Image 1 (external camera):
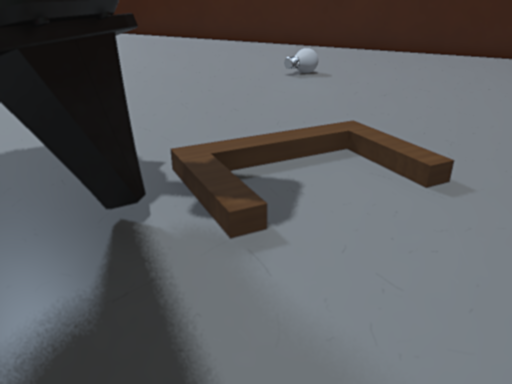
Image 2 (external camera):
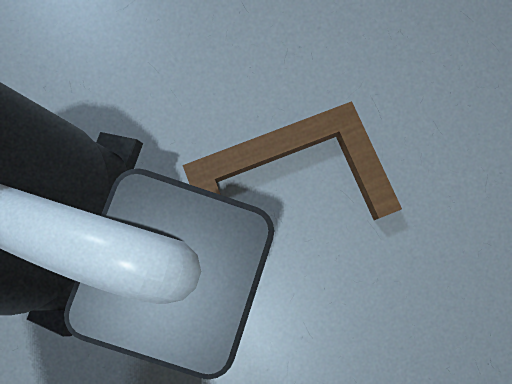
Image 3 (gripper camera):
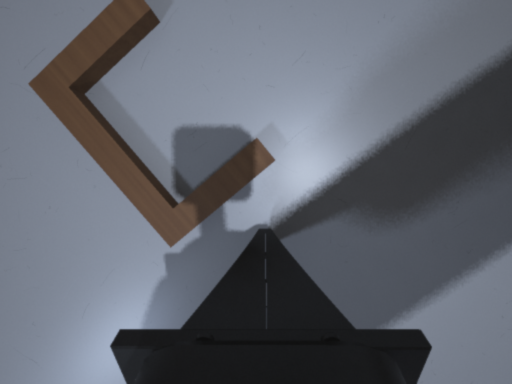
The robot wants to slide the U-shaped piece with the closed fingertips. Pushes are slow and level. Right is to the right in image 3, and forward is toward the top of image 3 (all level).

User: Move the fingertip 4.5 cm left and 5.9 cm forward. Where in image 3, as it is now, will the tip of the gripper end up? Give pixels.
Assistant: [180, 129]

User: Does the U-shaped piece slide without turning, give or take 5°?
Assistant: No
